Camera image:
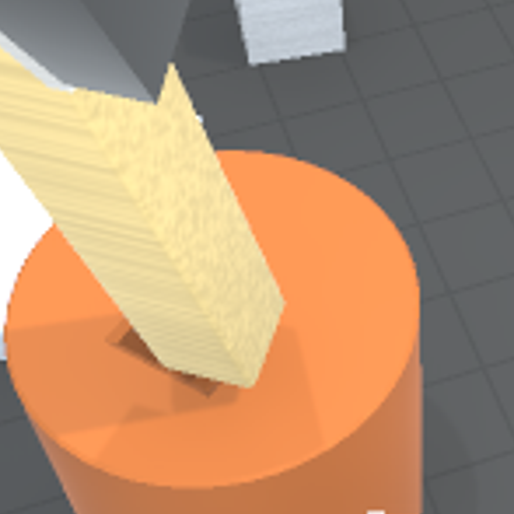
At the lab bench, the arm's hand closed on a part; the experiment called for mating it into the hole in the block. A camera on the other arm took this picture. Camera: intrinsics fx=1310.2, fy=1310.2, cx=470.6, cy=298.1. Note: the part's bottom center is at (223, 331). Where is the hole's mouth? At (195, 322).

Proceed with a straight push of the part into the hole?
No. Tilt the part's top 8° right and 9° away from the camera, pivoting on its bottom. Twist it 14° clockwise, as seen from its top. Move the part 2.5 mm left and 5.0 mm away from the camera. Then slide it straight in.
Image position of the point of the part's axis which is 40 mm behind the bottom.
(91, 114)
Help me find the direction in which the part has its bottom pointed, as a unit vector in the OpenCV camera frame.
[0.06, 0.41, 0.91]
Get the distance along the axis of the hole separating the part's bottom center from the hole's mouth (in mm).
4.2 mm
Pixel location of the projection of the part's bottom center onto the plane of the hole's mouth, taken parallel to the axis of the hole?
(228, 354)
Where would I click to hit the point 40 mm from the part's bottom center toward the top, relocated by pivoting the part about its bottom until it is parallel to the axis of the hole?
(155, 31)
